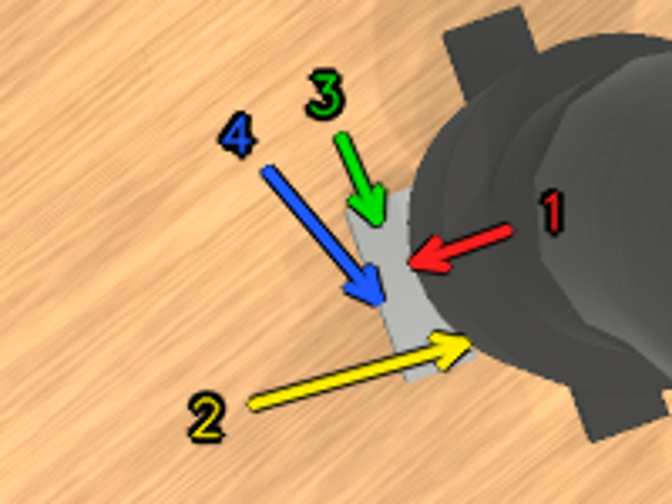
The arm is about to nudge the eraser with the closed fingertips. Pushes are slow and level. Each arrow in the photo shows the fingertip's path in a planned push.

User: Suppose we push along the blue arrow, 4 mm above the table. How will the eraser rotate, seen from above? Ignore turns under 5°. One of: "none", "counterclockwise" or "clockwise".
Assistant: none
